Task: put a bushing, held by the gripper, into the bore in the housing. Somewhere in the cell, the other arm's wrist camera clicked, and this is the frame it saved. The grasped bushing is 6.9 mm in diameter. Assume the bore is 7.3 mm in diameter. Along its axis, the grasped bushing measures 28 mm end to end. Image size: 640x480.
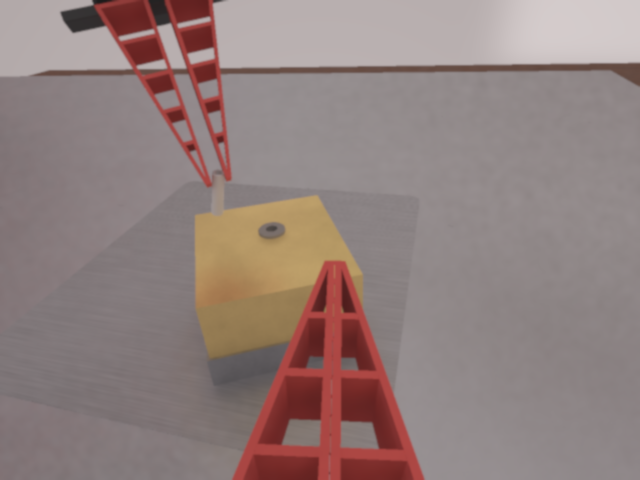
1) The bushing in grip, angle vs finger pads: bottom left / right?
Left
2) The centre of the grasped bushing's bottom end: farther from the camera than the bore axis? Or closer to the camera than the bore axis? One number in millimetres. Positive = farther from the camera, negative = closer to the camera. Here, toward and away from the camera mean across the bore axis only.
8.6
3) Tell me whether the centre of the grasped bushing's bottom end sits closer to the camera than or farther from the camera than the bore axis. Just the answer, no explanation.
Farther
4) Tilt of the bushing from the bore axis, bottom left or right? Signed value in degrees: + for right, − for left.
-11
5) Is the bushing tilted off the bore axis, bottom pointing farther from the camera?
Yes
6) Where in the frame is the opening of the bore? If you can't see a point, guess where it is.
(271, 228)
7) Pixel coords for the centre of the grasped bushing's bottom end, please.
(217, 212)
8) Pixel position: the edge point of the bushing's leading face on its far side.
(217, 209)
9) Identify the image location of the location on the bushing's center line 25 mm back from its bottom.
(218, 177)
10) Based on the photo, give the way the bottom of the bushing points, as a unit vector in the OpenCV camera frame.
[-0.18, 0.76, 0.62]
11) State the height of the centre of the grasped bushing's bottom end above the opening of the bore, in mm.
12.5 mm
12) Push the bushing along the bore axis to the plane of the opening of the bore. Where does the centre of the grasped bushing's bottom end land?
(221, 229)
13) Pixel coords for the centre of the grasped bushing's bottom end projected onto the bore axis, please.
(269, 211)
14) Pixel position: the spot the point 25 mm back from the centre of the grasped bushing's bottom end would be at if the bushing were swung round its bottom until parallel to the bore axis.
(209, 174)
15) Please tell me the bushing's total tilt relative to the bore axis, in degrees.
15°
